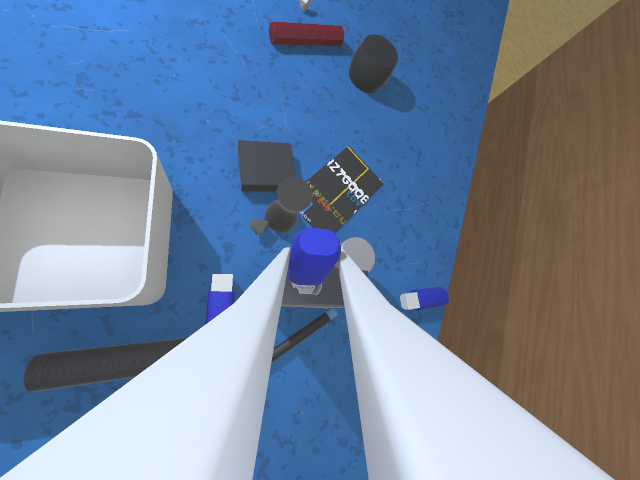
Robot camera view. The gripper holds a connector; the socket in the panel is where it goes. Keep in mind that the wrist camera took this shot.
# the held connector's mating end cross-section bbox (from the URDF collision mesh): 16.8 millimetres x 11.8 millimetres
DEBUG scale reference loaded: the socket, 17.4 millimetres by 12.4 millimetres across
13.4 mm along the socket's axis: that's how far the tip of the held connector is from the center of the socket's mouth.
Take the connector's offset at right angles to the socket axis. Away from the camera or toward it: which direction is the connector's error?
Toward the camera.
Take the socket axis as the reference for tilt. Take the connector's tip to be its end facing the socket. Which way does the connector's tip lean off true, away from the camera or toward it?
Away
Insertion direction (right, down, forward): [-0.32, 0.24, 0.92]
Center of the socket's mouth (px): (309, 283)
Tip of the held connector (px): (303, 279)
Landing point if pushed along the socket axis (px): (298, 281)
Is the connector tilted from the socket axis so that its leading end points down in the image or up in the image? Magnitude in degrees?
Down, 13°
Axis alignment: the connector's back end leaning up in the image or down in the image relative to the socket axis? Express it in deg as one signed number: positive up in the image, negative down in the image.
13
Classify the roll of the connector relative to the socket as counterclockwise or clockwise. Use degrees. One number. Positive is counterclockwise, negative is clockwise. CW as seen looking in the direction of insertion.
-1
